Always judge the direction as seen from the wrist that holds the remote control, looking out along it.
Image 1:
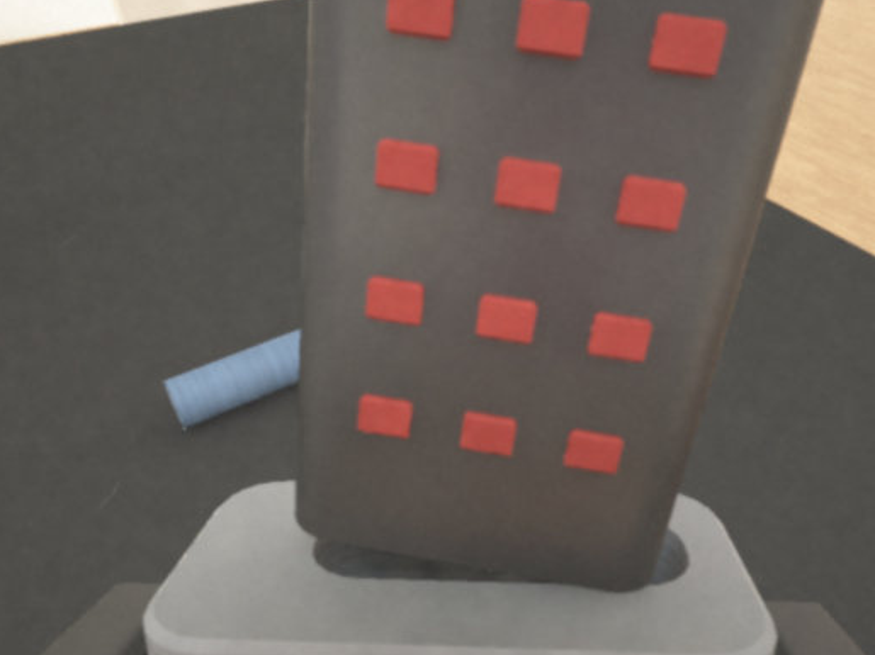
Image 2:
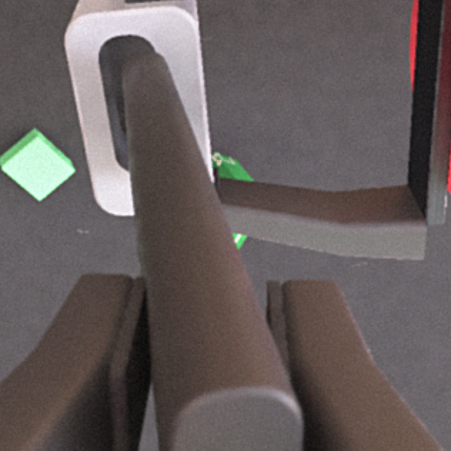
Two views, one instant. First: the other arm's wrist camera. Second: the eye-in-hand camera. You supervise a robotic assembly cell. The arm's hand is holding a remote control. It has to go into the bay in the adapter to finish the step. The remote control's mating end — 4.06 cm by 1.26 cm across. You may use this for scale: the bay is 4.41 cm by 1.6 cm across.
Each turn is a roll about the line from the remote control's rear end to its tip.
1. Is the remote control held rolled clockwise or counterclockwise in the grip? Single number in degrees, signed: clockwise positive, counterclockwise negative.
-2
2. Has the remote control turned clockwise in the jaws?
no
